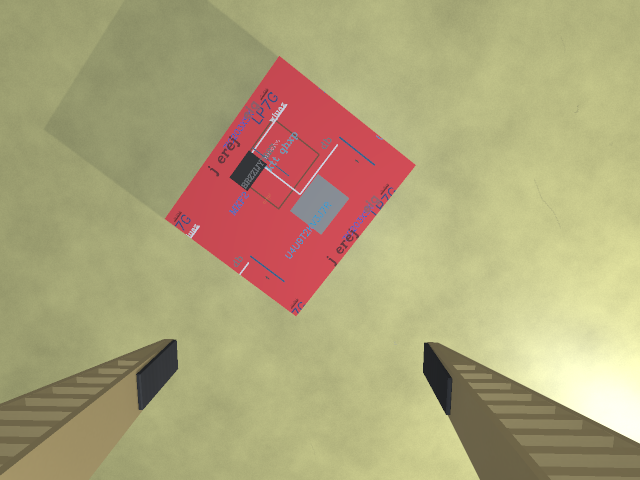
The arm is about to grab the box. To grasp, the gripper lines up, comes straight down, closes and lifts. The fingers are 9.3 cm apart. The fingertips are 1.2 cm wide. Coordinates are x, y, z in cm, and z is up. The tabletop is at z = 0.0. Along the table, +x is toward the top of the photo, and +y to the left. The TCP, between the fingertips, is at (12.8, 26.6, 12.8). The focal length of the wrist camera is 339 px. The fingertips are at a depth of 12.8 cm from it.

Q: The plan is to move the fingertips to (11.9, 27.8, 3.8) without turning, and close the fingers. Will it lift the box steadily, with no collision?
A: No

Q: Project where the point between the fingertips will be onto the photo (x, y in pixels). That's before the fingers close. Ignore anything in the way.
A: (293, 303)

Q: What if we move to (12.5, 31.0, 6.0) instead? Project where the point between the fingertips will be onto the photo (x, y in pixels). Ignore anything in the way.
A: (233, 305)

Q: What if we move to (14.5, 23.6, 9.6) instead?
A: (370, 289)

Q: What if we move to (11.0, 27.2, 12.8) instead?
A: (284, 400)

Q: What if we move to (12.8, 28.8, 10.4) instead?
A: (256, 330)

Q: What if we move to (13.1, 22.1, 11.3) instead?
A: (410, 333)

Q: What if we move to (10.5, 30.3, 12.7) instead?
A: (207, 409)
